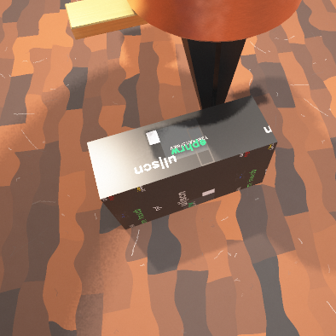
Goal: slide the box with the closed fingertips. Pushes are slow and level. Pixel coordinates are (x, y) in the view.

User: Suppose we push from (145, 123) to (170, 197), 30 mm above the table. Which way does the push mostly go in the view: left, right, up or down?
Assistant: down

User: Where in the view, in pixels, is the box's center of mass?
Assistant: (186, 165)

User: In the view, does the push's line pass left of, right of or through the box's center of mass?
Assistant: Left of it

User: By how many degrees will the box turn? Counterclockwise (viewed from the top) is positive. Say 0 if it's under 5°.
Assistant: 39
